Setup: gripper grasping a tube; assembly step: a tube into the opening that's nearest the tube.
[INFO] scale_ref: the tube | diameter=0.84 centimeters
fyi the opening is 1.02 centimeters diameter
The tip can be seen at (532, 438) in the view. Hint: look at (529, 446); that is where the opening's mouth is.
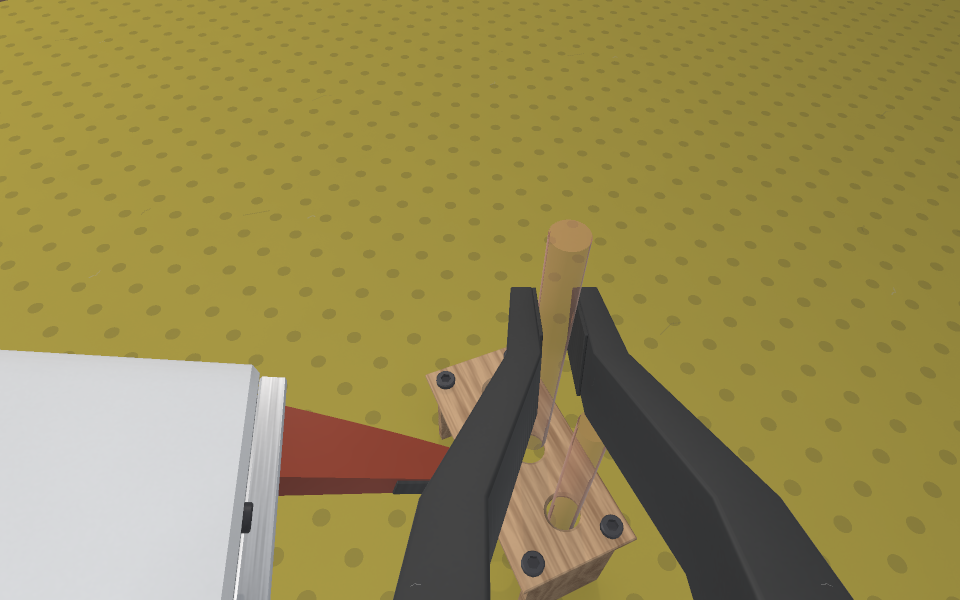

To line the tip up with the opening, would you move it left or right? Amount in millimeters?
1 mm left
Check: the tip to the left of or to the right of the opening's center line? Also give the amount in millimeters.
1 mm right
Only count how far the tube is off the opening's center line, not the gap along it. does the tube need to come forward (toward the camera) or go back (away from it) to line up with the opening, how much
forward, 1 mm
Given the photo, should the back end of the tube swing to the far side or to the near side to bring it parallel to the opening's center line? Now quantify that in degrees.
5° to the far side
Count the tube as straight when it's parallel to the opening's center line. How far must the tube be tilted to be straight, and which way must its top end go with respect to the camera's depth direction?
5 degrees, top end away from the camera
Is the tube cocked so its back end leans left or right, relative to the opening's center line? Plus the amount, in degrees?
1° left
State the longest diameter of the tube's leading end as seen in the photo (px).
24
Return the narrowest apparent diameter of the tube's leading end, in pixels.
22
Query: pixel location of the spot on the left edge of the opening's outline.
(513, 443)
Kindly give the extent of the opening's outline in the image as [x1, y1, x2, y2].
[513, 432, 545, 461]
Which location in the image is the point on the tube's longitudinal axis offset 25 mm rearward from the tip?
(539, 401)
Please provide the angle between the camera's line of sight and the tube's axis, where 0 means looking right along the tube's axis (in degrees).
24
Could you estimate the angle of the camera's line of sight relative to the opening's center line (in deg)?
28
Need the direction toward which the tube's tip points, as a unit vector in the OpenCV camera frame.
[0.00, 0.61, 0.79]
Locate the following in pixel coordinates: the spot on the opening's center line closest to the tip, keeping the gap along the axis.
(530, 441)
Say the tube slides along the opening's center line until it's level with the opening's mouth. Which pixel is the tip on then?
(531, 444)
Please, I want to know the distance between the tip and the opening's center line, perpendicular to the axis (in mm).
1
